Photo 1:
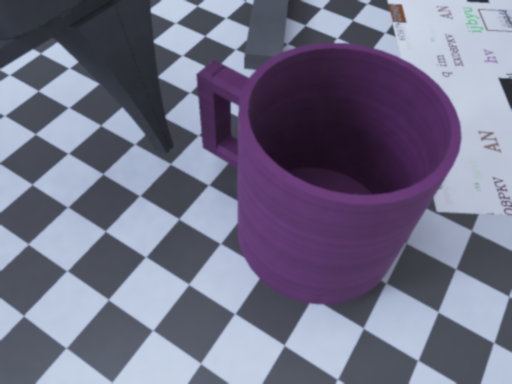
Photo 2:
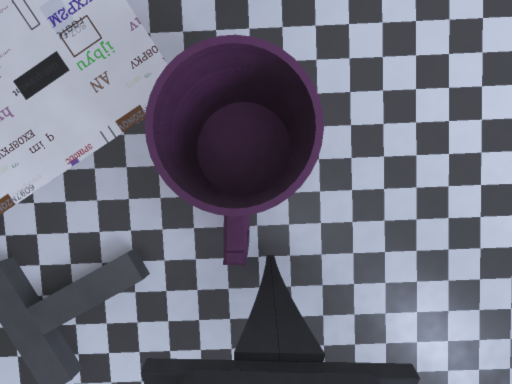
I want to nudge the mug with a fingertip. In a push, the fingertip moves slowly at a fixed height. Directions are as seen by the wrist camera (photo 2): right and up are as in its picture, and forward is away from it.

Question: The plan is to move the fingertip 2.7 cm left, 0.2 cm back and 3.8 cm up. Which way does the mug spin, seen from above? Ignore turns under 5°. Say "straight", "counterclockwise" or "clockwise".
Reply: clockwise

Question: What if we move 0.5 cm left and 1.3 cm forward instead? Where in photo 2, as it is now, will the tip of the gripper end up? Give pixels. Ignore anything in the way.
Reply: (262, 254)

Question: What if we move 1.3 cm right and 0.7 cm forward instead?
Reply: (287, 256)

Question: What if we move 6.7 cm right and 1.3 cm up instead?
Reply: (365, 240)
